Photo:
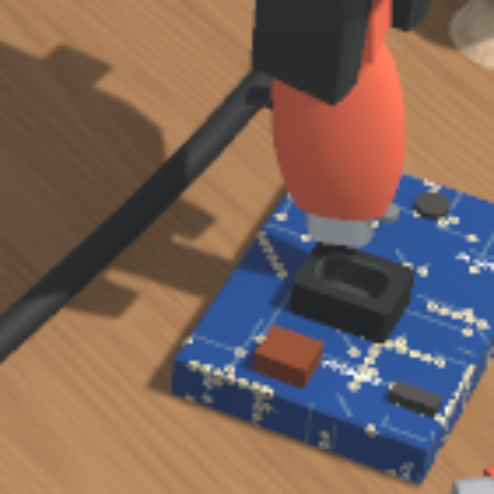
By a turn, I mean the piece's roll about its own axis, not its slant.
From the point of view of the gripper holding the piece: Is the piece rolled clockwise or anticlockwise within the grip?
Anticlockwise
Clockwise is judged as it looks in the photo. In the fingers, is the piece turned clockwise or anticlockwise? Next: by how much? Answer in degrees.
16° anticlockwise
